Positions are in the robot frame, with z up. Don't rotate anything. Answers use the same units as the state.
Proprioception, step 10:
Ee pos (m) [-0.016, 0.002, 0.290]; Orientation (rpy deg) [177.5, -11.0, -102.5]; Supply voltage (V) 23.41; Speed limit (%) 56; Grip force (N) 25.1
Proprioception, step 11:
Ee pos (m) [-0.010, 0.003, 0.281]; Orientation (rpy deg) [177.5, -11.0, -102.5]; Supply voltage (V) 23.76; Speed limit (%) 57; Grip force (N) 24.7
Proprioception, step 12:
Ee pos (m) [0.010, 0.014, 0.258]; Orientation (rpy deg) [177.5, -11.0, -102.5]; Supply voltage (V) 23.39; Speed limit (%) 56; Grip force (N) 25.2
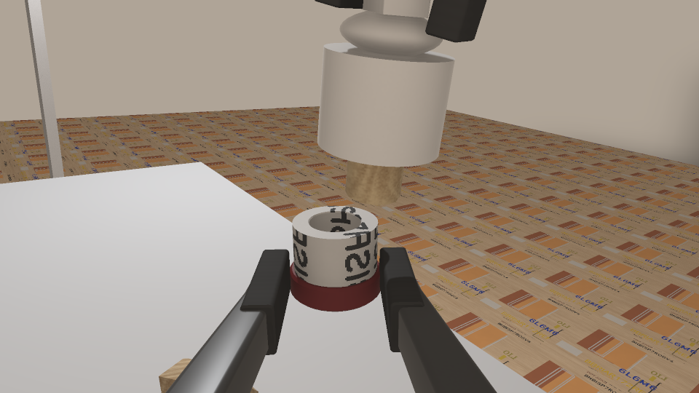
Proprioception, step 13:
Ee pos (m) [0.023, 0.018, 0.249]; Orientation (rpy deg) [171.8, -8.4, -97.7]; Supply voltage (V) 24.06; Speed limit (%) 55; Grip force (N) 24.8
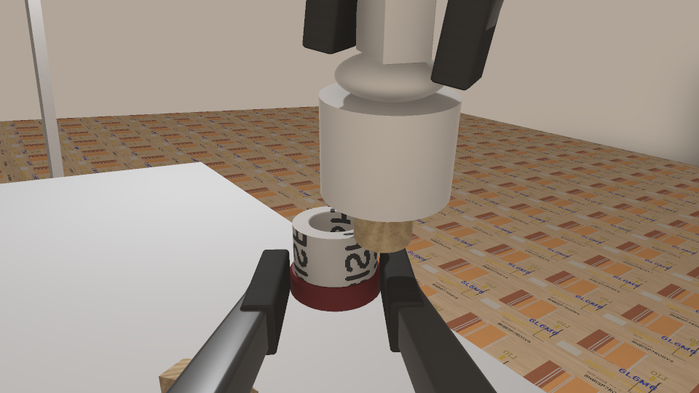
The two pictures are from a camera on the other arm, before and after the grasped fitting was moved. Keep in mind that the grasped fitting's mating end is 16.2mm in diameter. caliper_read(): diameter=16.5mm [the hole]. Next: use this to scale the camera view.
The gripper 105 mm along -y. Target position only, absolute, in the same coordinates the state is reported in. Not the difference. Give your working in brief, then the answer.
Now at [0.023, 0.018, 0.249]
Move by [0.000, -0.105, 0.000]
x: 0.023 + 0.000 = 0.023
y: 0.018 - 0.105 = -0.087
z: 0.249 + 0.000 = 0.249
Final answer: [0.023, -0.087, 0.249]
